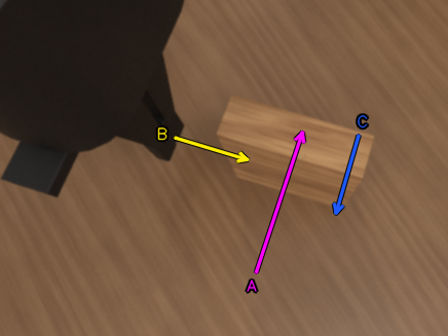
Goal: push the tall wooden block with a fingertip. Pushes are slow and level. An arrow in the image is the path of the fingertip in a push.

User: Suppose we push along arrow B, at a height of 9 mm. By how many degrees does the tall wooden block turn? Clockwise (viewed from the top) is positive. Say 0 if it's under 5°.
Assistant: 0

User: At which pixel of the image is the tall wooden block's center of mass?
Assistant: [294, 159]

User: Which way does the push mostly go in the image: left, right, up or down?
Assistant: right

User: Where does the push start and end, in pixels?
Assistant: From [175, 137] to [247, 159]
